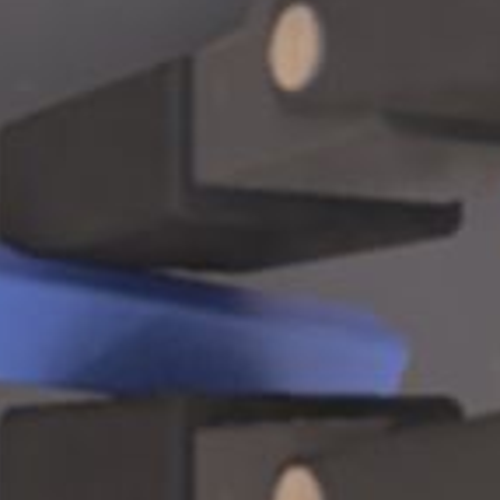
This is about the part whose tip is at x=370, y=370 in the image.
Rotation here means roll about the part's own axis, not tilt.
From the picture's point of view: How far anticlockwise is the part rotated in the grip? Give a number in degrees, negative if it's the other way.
-27
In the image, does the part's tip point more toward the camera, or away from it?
Away
